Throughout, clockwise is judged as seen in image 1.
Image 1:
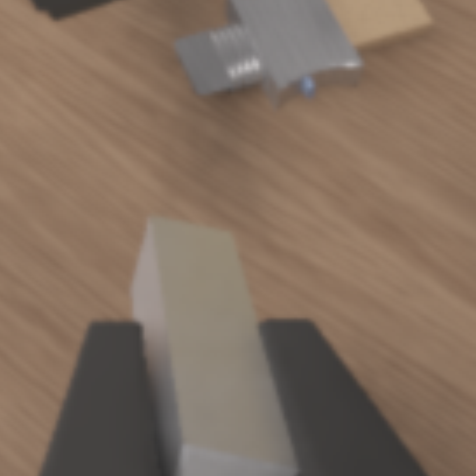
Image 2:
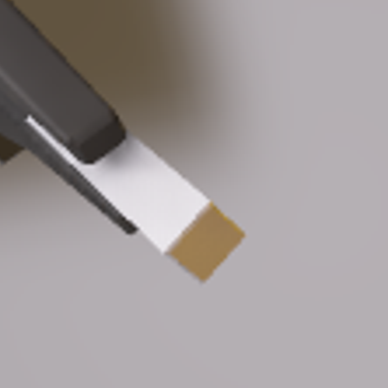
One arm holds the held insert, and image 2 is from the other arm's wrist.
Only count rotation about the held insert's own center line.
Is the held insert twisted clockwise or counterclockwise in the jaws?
clockwise
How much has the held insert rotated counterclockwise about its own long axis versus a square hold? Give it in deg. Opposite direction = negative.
-13.6
